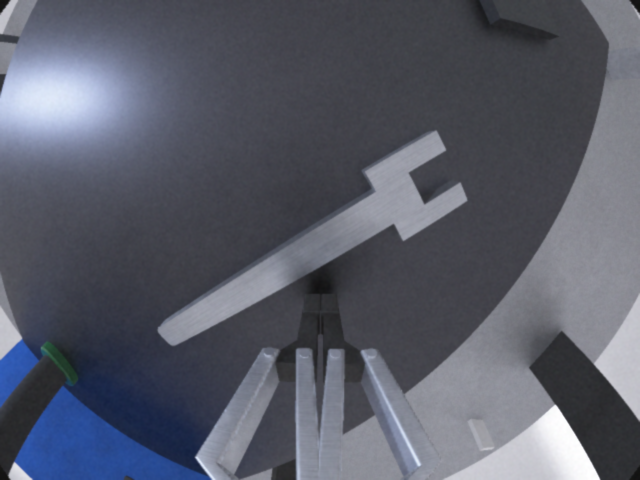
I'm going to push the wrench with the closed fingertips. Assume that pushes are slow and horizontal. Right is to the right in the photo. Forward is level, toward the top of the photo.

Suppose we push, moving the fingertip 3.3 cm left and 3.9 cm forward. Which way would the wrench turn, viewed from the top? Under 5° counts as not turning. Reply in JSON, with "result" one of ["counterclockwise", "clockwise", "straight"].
{"result": "clockwise"}
